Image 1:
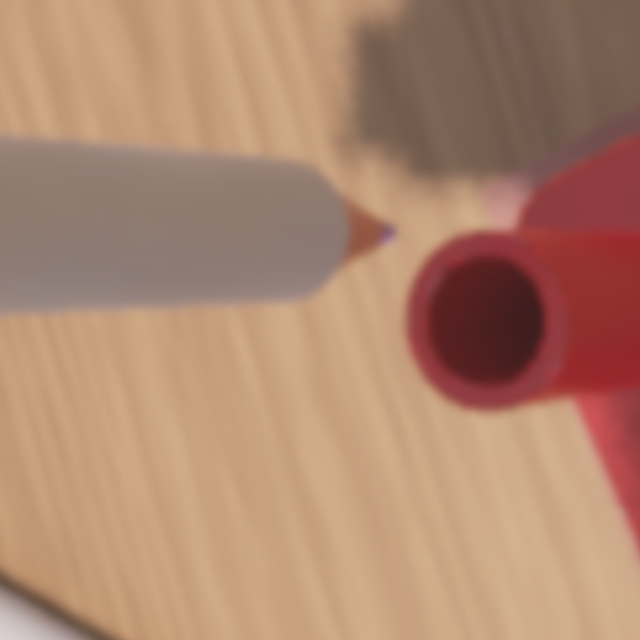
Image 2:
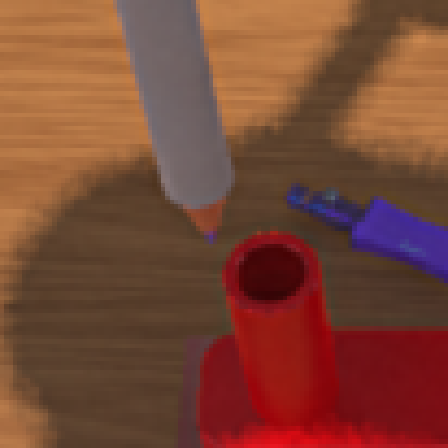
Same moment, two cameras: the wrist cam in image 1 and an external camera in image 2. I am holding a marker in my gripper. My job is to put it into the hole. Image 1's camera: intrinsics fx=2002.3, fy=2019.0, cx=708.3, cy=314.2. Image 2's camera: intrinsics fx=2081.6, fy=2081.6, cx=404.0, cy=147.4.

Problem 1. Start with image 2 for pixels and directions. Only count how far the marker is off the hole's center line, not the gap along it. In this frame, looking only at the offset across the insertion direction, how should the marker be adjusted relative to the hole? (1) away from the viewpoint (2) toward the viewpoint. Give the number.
2
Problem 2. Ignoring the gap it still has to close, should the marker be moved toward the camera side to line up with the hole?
Yes
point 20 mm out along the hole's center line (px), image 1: (403, 327)
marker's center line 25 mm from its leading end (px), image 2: (196, 171)
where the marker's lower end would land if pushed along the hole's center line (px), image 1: (447, 234)
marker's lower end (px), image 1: (391, 233)
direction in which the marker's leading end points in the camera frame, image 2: [0.05, 0.58, 0.82]
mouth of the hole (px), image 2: (271, 271)
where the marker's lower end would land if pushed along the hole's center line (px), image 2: (220, 272)
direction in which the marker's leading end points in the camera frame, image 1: [0.33, -0.03, 0.95]
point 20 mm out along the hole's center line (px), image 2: (260, 220)
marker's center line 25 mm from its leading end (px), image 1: (270, 230)
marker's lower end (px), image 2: (212, 238)
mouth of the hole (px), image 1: (484, 321)
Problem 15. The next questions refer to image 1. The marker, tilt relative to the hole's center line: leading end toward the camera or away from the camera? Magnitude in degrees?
0 degrees
